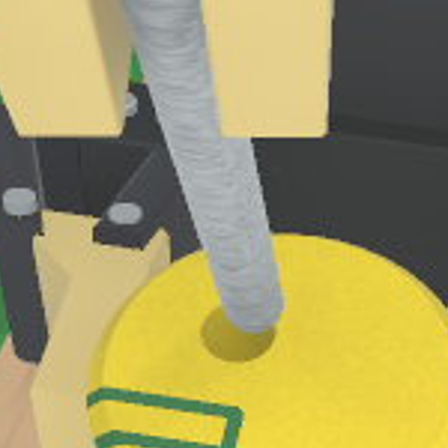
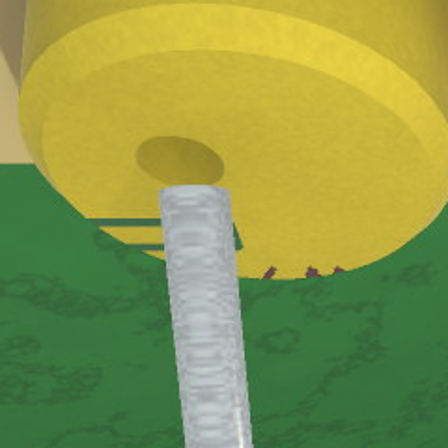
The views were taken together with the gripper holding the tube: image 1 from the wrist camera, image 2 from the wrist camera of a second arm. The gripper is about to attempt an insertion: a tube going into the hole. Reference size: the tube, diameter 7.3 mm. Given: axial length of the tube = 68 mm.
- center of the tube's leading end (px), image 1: [253, 302]
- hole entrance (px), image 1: [238, 331]
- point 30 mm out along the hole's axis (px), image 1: [212, 129]
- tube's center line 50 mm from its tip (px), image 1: [193, 82]
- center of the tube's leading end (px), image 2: [194, 192]
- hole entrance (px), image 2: [180, 163]
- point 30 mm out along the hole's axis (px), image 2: [167, 434]
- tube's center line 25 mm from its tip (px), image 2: [217, 431]
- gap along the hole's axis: 4 mm
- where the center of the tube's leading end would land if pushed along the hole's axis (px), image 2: [195, 156]
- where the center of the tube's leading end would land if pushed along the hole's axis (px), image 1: [255, 326]
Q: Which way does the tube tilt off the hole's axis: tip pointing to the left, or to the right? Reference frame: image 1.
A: right
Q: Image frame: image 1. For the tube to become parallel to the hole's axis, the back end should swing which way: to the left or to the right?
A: right
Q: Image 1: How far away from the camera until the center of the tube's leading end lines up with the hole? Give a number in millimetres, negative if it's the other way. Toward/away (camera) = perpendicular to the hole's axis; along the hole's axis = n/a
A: -1
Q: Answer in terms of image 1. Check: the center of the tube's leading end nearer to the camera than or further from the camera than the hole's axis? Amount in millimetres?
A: further, 1 mm
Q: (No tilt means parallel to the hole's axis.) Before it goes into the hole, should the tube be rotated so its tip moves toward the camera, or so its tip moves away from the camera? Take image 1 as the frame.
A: It should be rotated so its tip moves toward the camera.
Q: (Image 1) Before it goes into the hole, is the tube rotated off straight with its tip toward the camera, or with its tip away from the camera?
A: It's rotated with its tip away from the camera.
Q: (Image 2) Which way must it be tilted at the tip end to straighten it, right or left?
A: right
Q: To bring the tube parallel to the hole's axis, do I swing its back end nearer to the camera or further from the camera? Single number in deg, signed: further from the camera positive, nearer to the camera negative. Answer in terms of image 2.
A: -19.9
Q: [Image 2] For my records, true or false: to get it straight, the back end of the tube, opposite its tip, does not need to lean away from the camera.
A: True
